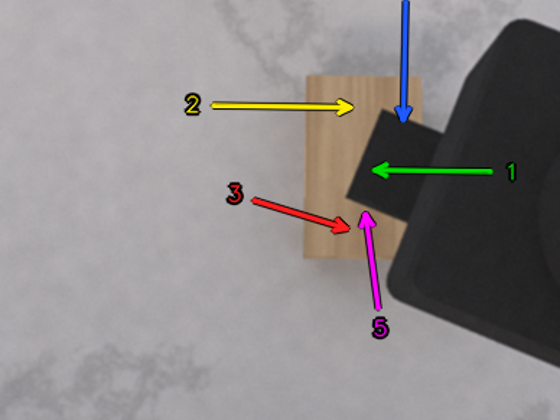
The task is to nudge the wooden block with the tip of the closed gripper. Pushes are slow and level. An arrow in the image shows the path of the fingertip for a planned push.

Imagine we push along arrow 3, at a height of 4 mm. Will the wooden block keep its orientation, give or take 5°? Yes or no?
No
